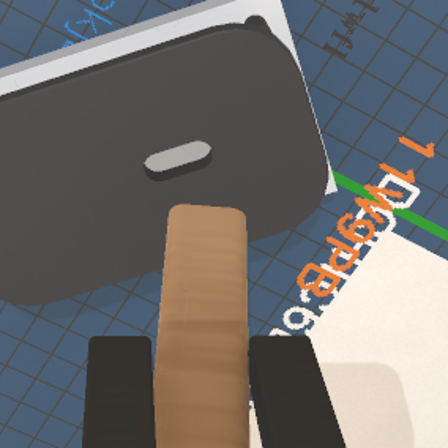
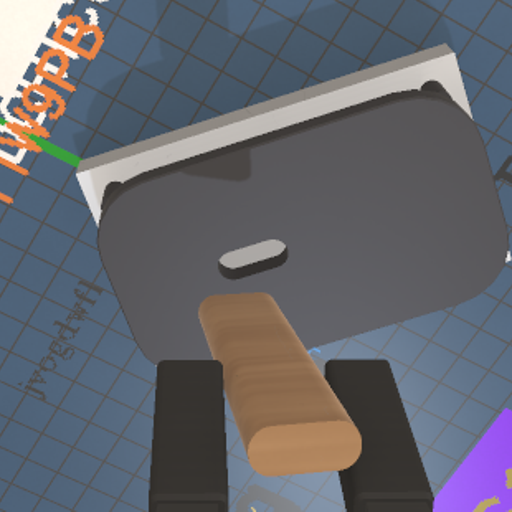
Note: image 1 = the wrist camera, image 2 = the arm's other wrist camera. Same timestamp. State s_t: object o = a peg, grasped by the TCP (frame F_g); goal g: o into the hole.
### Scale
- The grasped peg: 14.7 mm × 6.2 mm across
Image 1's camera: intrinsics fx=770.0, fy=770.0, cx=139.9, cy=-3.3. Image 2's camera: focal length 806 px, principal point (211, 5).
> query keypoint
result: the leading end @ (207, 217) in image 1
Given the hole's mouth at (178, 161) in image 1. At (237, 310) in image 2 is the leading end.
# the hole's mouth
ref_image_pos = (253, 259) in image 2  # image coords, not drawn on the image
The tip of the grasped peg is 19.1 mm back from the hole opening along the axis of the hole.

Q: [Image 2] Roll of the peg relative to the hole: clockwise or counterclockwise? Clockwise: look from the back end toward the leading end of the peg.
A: Clockwise
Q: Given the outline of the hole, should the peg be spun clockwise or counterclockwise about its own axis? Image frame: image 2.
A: Counterclockwise
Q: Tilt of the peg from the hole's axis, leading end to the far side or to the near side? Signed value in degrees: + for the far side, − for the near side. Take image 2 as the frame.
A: +15.6
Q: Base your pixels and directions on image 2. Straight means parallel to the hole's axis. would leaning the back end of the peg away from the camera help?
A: yes
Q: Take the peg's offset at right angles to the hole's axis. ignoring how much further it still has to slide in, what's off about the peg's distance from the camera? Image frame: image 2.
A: it's too close
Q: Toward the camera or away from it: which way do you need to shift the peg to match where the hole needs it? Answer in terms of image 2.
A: Away
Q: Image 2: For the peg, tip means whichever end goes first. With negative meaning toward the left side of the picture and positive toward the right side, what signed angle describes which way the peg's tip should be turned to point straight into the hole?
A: +8.7°
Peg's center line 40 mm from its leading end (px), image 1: (199, 429)
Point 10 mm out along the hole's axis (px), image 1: (181, 185)
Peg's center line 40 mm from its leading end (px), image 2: (287, 411)
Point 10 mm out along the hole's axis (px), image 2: (256, 288)
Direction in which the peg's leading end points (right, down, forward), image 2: [-0.14, 0.03, 0.99]
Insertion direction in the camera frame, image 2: [-0.01, -0.25, 0.97]
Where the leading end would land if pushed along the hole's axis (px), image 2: (233, 253)
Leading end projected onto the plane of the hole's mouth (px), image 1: (197, 167)
